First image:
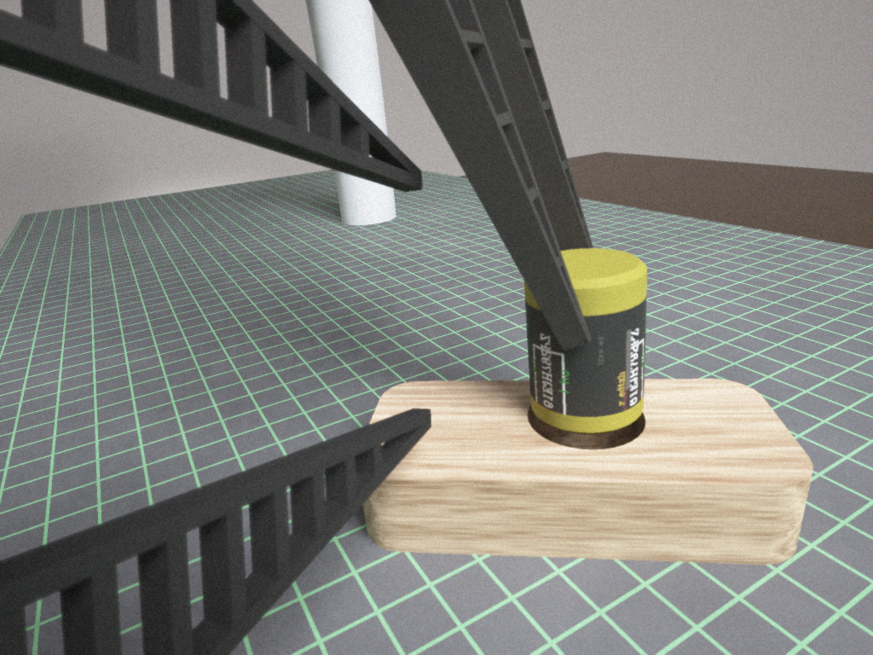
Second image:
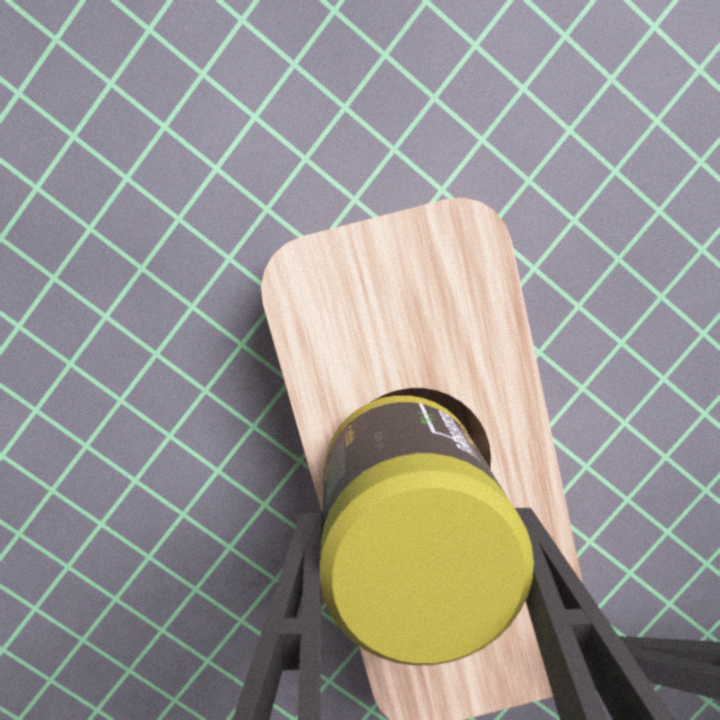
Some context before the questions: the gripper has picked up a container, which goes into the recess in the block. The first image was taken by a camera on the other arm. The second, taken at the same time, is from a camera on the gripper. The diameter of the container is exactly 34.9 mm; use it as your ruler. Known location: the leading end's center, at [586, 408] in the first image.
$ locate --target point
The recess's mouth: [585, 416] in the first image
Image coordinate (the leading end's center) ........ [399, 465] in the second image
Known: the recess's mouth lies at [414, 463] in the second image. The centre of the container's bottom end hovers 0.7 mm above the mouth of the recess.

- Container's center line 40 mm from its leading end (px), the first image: [584, 291]
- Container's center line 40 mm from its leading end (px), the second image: [421, 551]
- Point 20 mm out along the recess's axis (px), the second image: [426, 495]
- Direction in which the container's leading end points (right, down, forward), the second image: [-0.04, -0.21, 0.98]
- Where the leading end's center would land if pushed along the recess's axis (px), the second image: [399, 464]
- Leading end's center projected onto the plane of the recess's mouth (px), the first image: [585, 410]

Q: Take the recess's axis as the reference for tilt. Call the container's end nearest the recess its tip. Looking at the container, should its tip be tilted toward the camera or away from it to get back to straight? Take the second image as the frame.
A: away

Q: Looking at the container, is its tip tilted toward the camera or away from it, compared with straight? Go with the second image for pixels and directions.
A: toward

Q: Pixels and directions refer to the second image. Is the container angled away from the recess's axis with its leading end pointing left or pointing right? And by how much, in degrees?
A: Right, 1°

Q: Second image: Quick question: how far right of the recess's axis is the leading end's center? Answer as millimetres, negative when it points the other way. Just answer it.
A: -3.5

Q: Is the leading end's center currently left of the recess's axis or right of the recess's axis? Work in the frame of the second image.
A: Left

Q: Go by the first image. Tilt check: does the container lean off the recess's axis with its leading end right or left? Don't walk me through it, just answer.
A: Right

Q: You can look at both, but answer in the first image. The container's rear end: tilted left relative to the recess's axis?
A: Yes
